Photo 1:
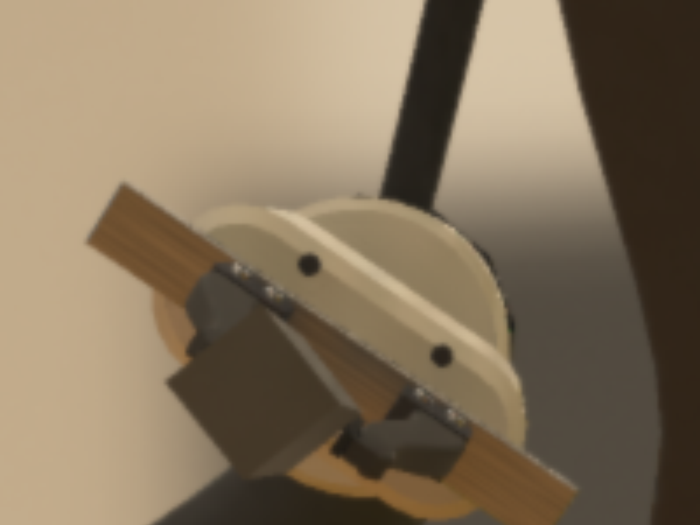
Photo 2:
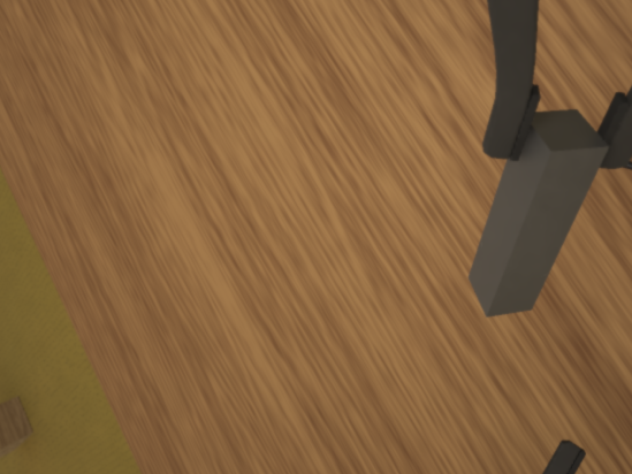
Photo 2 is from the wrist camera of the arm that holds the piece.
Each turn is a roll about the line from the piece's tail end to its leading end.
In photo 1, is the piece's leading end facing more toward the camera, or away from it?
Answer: toward
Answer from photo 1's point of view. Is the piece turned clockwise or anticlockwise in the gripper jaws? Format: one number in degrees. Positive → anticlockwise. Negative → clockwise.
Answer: -17.9
